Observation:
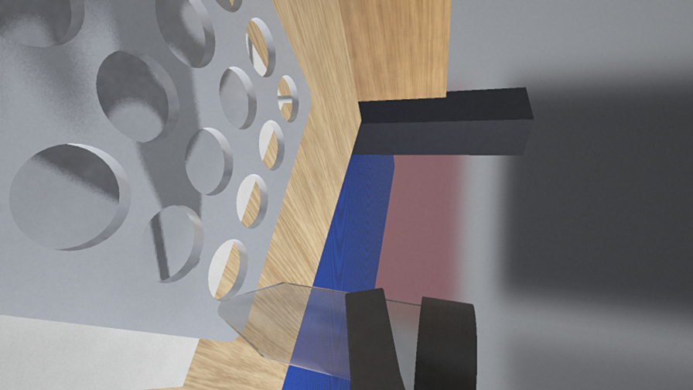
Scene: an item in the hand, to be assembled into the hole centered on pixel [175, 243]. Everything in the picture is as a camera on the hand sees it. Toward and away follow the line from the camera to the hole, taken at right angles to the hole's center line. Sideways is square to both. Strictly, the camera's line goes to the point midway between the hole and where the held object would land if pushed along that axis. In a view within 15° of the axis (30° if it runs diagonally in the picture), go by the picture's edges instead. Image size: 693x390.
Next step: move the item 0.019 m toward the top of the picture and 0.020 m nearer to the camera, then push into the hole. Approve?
Yes. It's already straight, so go ahead.

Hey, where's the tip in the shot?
(223, 307)

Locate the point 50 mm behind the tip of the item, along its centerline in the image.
(353, 334)

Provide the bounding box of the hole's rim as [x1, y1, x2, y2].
[139, 205, 203, 283]

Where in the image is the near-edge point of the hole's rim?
(142, 234)

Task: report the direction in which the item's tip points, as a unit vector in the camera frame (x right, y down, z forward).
[-0.95, -0.06, 0.30]

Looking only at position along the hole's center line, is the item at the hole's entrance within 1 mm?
no

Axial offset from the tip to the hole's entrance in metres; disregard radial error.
0.011 m

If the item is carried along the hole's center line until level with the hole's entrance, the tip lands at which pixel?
(200, 303)

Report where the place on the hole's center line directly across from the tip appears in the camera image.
(201, 246)
